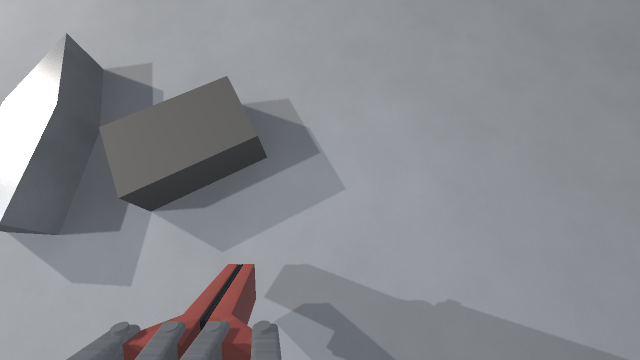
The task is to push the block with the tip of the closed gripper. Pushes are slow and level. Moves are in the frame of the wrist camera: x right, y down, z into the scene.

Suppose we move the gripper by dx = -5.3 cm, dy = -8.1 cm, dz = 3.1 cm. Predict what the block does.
It slides, and turns clockwise by about 35° (seen from above).
